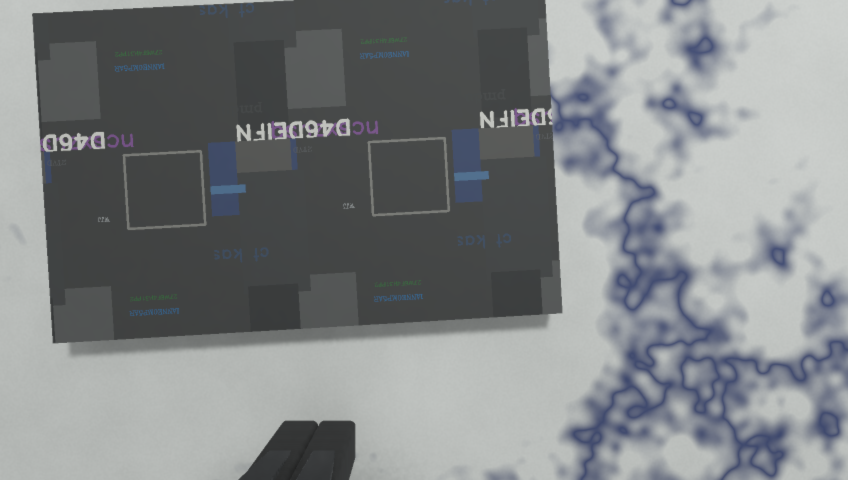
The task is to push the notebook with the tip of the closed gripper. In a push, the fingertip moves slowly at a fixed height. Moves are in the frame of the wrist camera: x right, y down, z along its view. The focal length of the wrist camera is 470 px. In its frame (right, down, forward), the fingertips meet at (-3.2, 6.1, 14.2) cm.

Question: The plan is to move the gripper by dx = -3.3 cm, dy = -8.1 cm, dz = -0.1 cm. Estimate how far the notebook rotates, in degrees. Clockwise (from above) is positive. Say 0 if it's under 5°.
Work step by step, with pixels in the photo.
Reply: The push goes from (318, 440) to (209, 172).
In the photo, it goes mostly up.
The center of mass is at (305, 168).
The push's line passes left of the center of mass.
Pushing up, left of the center of mass, turns it clockwise.
Answer: 27

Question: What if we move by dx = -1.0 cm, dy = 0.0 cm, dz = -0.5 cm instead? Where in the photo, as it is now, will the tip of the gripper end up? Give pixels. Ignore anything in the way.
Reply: (279, 447)
